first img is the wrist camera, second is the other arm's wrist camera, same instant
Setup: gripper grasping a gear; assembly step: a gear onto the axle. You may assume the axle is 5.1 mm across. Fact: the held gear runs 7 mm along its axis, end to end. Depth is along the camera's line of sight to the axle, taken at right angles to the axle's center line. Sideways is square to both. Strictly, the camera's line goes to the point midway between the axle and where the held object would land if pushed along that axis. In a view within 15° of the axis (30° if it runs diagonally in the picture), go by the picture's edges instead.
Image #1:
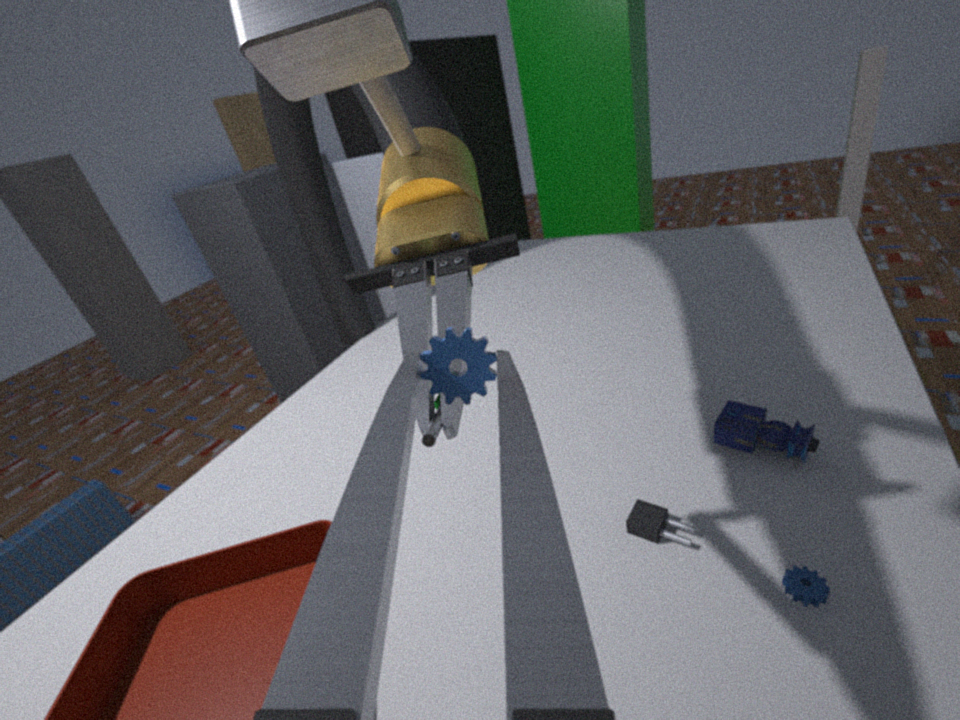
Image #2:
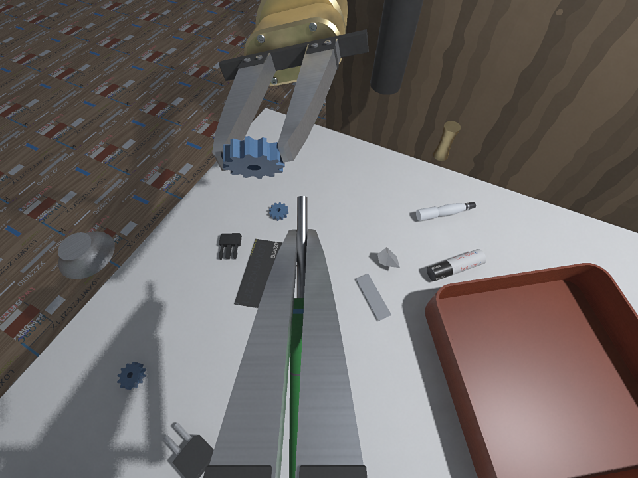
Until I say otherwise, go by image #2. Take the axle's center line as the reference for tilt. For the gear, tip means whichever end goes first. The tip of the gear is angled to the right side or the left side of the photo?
It is angled to the right side.
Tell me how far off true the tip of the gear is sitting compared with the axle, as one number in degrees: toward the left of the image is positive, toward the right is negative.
-2°
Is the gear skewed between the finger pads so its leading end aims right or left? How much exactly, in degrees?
0°
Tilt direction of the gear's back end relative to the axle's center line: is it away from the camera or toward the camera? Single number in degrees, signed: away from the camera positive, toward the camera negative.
1
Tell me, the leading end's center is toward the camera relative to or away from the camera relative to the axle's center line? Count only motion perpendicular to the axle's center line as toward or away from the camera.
toward
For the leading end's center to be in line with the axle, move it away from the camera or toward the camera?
away
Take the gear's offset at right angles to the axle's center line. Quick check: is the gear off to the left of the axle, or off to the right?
It's off to the left.
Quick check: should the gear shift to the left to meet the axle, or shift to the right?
It should shift to the right.
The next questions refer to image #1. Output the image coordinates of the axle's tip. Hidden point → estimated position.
(428, 440)
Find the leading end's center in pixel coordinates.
(459, 363)
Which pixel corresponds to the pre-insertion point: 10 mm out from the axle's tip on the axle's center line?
(423, 450)
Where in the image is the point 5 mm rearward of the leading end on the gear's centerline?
(458, 366)
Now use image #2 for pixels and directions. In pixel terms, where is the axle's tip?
(302, 197)
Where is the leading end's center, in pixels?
(254, 167)
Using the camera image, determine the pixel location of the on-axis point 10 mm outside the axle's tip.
(302, 177)
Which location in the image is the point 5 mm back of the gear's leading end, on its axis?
(254, 156)
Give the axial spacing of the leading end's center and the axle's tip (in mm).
5.1 mm
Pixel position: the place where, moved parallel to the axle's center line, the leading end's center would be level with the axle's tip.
(253, 179)
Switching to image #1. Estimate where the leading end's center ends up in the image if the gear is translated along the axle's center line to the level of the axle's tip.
(461, 360)
